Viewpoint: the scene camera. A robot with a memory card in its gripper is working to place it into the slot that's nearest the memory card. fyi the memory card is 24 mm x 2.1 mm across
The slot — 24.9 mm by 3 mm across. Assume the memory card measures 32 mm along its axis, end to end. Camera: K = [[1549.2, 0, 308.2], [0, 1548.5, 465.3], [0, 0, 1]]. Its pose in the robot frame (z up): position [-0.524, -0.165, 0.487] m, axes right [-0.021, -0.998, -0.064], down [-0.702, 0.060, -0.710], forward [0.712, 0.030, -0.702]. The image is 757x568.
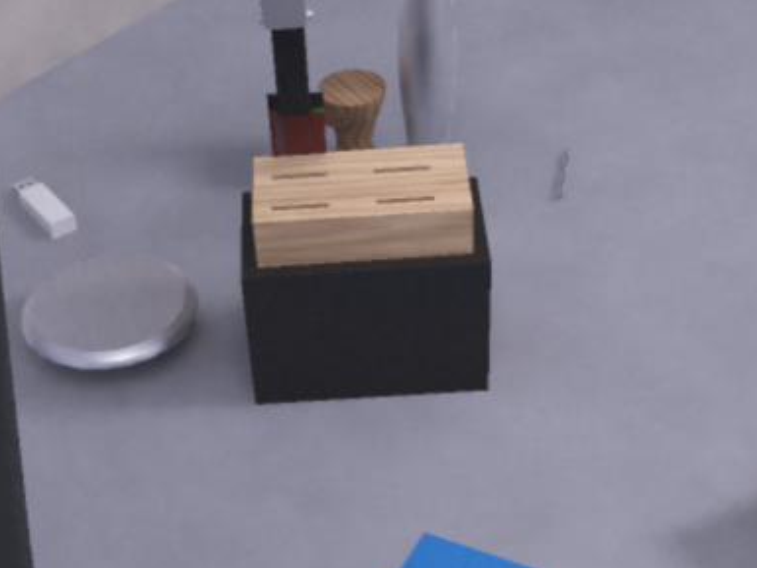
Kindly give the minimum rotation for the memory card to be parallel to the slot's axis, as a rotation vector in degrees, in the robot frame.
[0, 3, 0]

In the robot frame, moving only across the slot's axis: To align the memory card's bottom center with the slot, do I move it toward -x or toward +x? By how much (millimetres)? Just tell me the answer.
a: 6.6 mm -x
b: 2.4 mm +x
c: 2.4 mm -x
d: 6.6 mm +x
a

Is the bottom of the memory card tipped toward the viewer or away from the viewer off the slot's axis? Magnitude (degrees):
3° away

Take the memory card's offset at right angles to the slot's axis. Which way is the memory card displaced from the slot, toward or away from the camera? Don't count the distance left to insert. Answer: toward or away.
away

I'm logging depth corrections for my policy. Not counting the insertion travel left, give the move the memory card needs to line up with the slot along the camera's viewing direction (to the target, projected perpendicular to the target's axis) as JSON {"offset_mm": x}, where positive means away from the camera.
{"offset_mm": -6.5}

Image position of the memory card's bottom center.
(299, 154)

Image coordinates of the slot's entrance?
(299, 176)

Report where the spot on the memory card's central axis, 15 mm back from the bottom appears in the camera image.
(297, 125)

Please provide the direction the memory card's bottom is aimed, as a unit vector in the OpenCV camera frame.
[0.06, 0.67, 0.74]

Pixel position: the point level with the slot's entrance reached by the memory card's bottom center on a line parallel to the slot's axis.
(300, 167)
